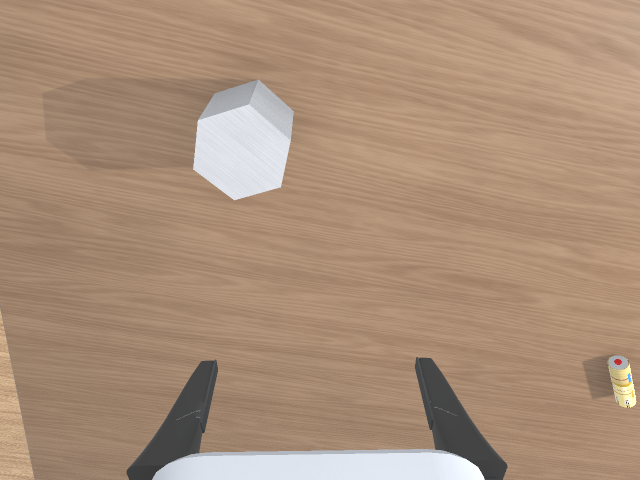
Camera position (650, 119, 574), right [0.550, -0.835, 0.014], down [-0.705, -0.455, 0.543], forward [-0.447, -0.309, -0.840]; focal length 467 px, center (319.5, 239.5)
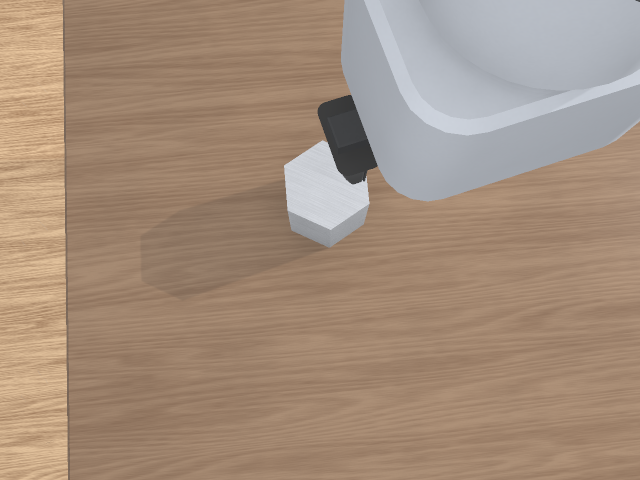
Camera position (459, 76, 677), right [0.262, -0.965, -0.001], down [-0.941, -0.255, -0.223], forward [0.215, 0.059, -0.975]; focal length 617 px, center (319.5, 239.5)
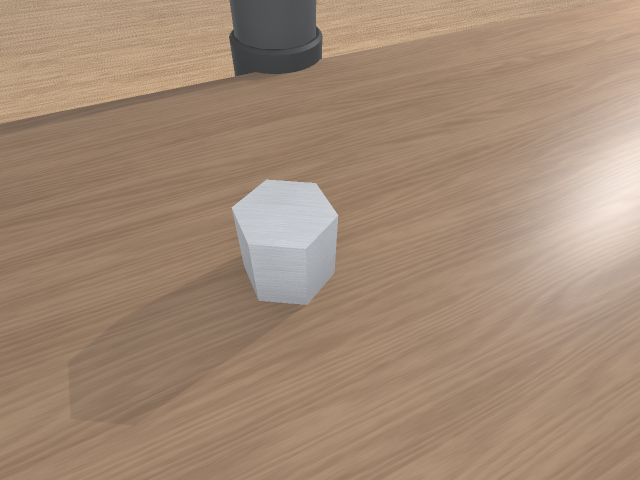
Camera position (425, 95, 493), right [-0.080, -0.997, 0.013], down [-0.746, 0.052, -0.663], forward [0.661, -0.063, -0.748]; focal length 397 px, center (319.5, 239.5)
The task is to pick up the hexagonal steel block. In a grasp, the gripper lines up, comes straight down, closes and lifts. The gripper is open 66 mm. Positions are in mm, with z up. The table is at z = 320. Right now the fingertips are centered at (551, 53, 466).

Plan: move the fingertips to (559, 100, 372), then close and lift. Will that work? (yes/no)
no

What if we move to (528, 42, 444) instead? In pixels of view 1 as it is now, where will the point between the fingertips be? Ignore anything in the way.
(307, 363)

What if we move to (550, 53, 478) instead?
(316, 392)
